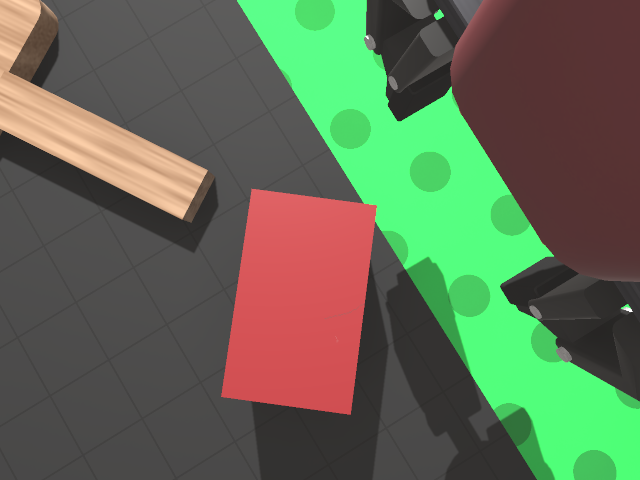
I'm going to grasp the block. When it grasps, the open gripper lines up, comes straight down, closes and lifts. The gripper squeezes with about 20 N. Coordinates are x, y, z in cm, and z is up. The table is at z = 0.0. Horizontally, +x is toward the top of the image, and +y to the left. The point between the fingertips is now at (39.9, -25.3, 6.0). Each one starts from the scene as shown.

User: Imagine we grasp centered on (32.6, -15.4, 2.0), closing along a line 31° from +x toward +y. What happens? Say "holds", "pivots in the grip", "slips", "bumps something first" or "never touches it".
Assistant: slips

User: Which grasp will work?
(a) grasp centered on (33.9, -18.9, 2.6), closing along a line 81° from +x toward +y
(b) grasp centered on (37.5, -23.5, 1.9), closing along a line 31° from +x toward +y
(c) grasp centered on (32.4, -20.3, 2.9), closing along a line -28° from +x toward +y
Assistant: (a)

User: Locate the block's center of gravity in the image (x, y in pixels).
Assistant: (303, 295)

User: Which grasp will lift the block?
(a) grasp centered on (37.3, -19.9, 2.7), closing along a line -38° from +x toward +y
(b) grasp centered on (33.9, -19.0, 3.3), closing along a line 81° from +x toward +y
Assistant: (b)

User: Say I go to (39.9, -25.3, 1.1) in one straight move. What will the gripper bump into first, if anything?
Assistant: Nothing

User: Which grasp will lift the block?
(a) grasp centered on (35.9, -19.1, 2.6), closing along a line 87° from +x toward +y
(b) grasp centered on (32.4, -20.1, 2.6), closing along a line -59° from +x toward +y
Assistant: (a)

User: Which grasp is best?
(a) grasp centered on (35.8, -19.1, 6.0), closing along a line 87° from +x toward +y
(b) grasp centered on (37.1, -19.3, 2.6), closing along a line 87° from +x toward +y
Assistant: (b)

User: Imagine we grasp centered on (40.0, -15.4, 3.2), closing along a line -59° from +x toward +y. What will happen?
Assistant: A finger catches its edge, and pushes it aside.
